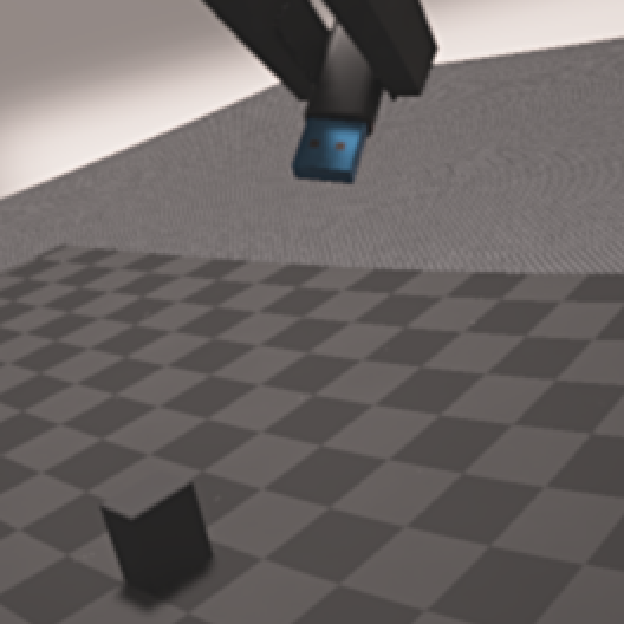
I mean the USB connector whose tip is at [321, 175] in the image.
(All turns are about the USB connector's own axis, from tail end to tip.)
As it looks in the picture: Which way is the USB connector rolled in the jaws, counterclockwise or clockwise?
clockwise

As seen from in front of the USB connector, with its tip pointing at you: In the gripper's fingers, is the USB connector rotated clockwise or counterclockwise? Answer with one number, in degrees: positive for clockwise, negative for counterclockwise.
18

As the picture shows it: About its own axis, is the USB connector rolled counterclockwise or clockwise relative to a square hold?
clockwise
